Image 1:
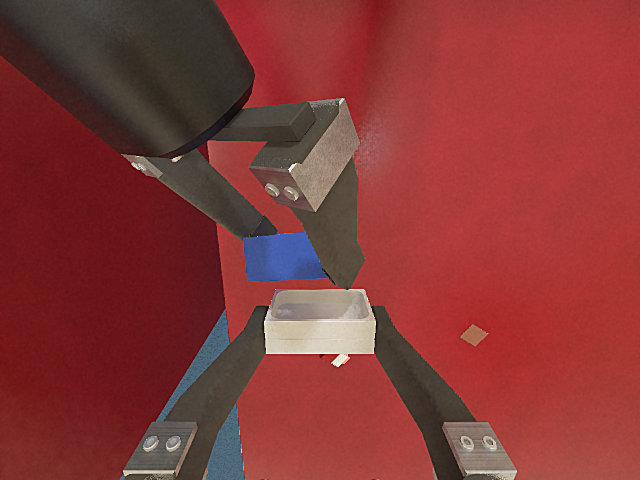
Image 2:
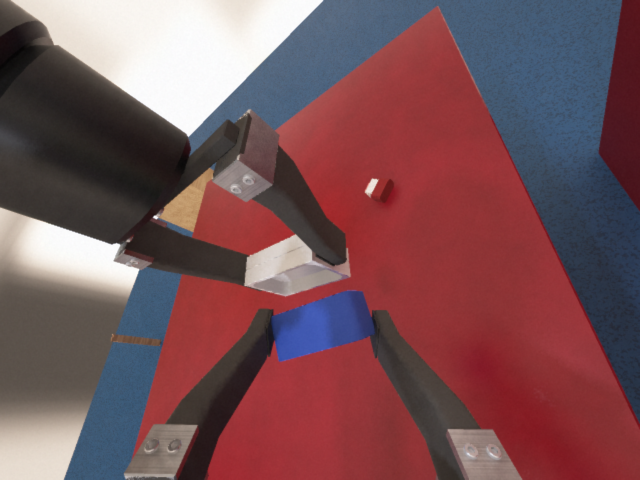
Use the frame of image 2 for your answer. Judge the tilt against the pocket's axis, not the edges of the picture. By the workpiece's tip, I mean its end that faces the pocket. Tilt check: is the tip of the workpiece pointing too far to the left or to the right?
left
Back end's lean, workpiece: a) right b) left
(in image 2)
a
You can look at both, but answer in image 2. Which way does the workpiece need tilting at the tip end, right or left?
Right
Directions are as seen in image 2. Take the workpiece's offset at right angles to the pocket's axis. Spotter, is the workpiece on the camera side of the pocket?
Yes
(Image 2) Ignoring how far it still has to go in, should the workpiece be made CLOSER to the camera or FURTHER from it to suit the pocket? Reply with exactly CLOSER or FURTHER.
FURTHER
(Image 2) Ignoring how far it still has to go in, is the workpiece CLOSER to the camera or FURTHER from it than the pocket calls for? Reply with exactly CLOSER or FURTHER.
CLOSER
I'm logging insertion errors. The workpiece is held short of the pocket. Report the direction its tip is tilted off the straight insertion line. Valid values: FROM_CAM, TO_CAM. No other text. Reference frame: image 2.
TO_CAM
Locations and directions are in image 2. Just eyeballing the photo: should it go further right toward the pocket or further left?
It should go further left.
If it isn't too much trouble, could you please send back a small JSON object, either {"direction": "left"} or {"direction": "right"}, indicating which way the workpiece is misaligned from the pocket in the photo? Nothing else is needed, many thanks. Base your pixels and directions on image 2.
{"direction": "right"}
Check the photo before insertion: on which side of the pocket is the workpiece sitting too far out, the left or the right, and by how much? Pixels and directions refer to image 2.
The right, 14.1 mm
